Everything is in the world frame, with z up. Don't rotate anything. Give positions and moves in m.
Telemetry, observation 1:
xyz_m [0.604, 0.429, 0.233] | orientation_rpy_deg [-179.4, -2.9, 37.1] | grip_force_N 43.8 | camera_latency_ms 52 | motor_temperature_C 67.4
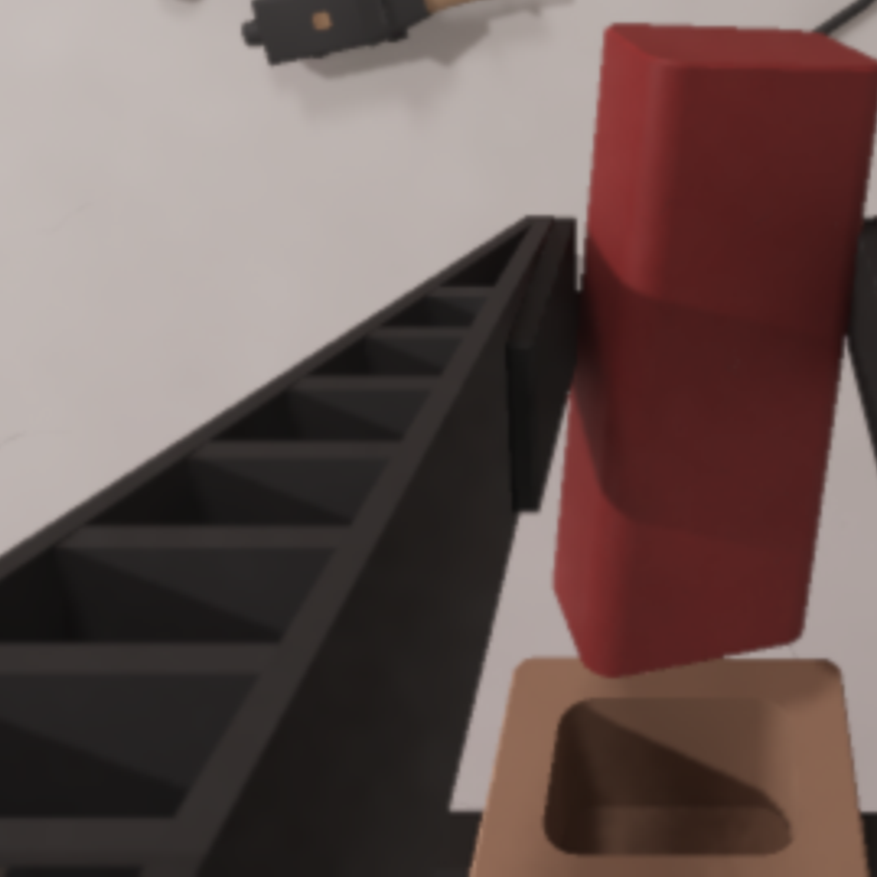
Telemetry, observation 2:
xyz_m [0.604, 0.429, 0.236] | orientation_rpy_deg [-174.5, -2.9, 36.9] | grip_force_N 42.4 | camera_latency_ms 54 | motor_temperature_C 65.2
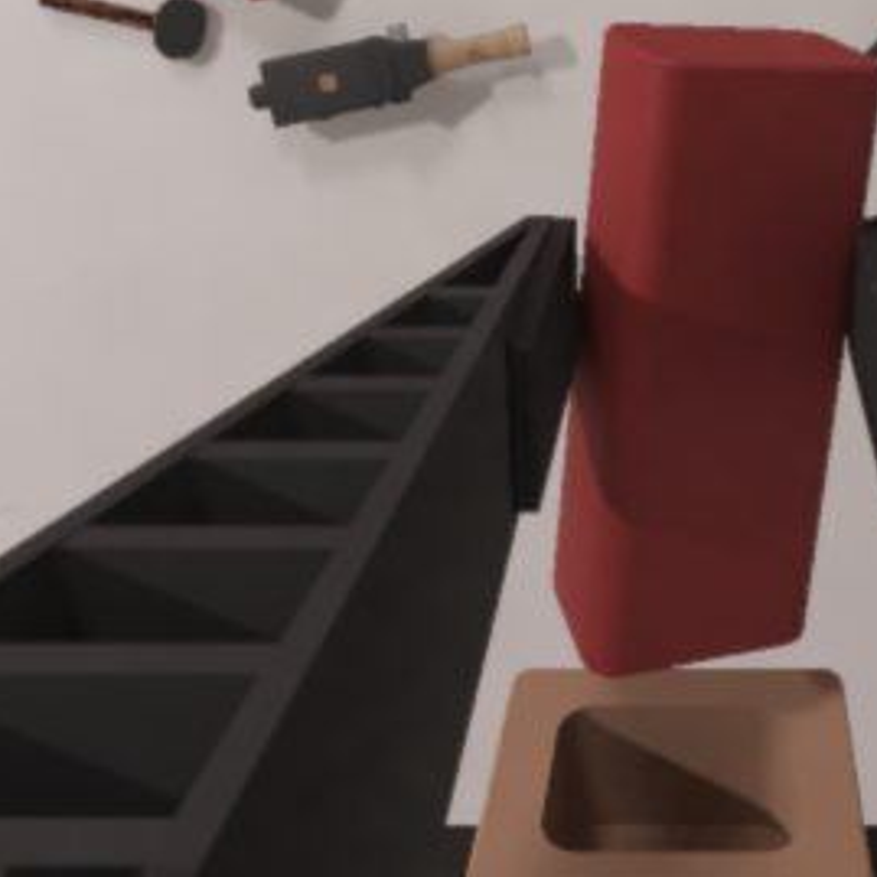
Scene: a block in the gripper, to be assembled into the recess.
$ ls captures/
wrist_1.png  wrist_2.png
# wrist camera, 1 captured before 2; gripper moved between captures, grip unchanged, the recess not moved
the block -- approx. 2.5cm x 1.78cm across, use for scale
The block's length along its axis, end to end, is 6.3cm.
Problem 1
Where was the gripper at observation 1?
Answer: [0.604, 0.429, 0.233]
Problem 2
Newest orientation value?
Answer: [-174.5, -2.9, 36.9]
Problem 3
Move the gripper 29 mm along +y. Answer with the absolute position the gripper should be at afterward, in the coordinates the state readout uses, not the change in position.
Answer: [0.604, 0.458, 0.236]
